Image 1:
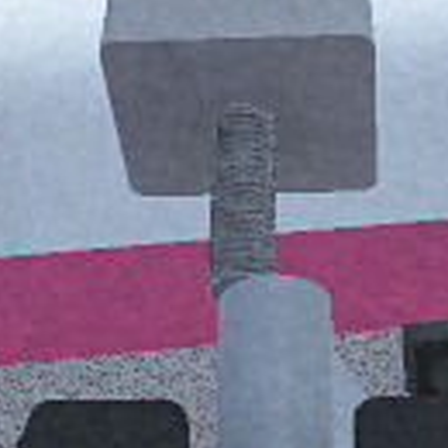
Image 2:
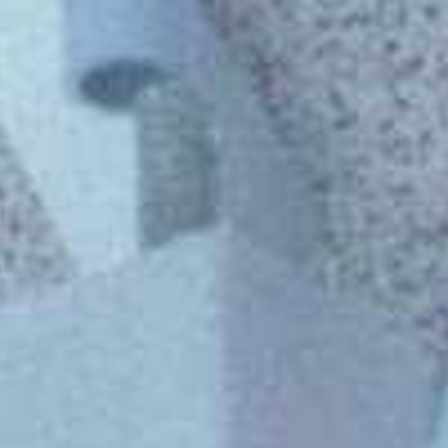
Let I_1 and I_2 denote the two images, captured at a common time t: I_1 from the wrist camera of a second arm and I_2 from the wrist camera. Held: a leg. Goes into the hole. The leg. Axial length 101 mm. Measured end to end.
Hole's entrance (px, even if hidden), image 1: [275, 303]
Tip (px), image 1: [240, 292]
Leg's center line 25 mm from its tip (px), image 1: [246, 66]
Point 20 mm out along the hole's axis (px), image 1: [277, 114]
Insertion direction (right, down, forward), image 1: [-0.01, 0.75, -0.66]
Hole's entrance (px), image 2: [128, 86]
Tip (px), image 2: [175, 104]
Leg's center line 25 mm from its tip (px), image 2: [183, 435]
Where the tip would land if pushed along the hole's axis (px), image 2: [175, 79]
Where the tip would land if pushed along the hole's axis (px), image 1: [240, 312]
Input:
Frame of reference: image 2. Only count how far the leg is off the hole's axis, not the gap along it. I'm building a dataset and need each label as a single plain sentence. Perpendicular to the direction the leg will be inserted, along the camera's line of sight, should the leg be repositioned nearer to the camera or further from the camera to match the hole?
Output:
It should be repositioned further from the camera.
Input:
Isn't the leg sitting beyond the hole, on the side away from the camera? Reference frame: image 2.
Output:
No
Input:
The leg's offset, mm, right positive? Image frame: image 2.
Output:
3 mm
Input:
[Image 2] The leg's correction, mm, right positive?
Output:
-3 mm
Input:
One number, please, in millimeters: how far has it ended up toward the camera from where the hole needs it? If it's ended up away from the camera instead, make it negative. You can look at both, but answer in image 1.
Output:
-2 mm
